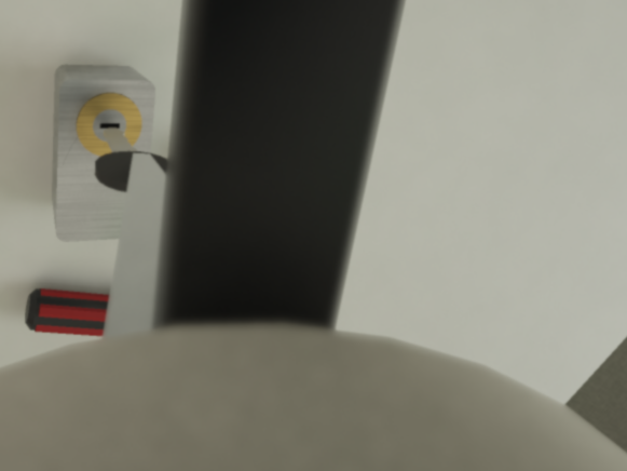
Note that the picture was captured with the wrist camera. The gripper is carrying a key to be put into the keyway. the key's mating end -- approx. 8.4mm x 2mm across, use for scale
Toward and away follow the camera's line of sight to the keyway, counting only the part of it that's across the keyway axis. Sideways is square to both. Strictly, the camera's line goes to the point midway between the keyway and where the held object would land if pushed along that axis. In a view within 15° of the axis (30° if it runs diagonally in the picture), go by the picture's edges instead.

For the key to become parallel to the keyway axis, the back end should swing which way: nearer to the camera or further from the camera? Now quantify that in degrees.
0 deg

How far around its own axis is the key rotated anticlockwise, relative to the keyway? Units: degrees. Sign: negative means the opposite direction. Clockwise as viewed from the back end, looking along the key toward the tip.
0

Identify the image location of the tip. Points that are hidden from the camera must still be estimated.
(112, 130)

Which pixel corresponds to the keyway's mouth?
(109, 125)

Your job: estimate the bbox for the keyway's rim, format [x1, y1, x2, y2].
[99, 123, 119, 128]

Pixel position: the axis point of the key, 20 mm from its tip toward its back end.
(122, 147)

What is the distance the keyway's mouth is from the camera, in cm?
18.4 cm

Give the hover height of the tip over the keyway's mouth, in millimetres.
5.7

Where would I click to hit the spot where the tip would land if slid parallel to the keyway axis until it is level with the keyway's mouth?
(109, 125)

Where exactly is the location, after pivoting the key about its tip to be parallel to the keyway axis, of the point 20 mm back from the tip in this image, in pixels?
(122, 147)
